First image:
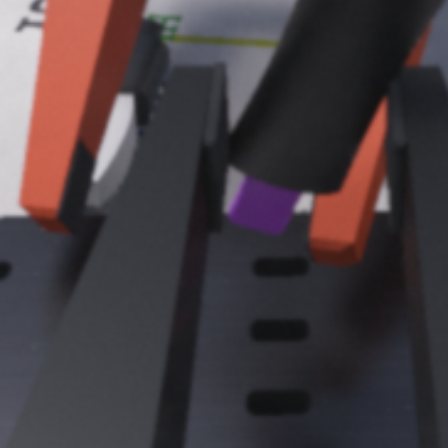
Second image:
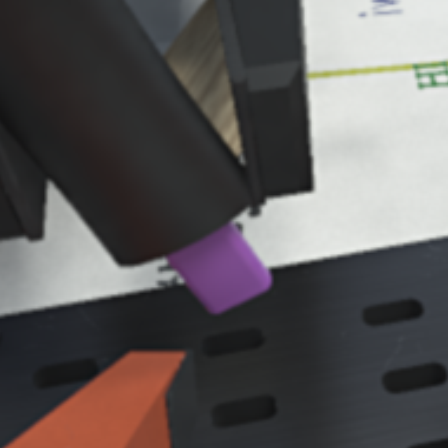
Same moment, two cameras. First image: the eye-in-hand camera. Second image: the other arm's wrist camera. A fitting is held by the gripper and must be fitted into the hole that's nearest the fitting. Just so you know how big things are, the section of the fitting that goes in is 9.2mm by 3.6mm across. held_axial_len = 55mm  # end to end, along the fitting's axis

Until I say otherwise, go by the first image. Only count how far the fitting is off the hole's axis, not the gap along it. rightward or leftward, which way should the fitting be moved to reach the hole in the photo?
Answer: rightward
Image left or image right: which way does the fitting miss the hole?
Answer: Image left
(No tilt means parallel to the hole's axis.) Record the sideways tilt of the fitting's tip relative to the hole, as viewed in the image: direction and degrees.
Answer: Left, 21°
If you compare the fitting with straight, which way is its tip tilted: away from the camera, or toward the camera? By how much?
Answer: Away from the camera, 6 degrees
